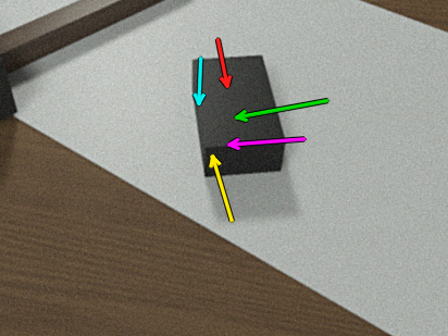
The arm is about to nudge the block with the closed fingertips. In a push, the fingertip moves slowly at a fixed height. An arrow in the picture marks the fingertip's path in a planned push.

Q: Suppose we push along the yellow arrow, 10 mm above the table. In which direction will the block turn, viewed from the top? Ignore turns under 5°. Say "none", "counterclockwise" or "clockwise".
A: clockwise
